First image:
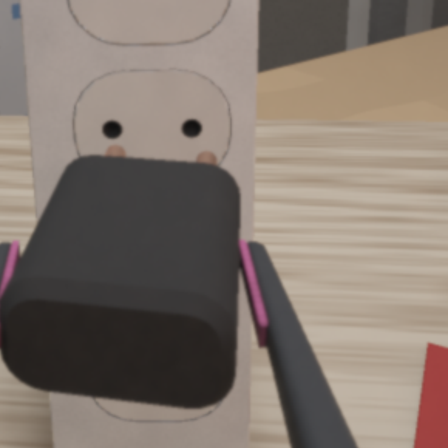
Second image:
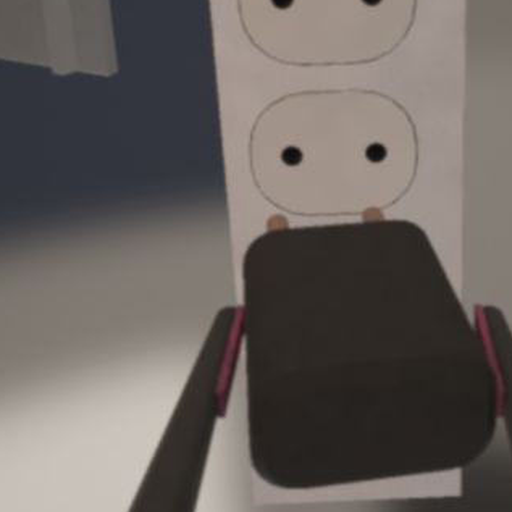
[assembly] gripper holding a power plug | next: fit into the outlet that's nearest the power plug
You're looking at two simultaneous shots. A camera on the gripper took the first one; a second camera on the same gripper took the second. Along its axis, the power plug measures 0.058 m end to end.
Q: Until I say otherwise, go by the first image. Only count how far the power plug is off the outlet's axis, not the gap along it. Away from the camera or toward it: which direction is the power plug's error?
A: Toward the camera.
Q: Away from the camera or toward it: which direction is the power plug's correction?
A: Away from the camera.
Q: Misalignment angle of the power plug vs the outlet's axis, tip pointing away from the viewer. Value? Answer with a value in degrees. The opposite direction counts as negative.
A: 0.7
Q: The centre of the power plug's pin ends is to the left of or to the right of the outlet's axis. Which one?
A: right
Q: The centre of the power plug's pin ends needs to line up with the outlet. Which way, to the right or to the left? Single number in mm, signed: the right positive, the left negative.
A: -1.9
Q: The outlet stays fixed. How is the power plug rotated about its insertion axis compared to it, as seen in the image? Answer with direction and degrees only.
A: clockwise 1.5 degrees
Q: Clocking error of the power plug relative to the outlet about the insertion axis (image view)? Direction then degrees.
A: CW 1.5 deg
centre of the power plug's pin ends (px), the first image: [161, 156]
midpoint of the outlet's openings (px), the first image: [151, 129]
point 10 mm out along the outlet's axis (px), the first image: [152, 148]
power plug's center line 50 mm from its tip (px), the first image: [121, 314]
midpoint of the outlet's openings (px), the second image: [334, 154]
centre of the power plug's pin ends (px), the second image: [325, 218]
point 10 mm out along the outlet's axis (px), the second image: [333, 173]
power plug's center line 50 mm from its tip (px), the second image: [368, 390]
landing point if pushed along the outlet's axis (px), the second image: [326, 172]
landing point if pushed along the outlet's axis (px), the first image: [159, 112]
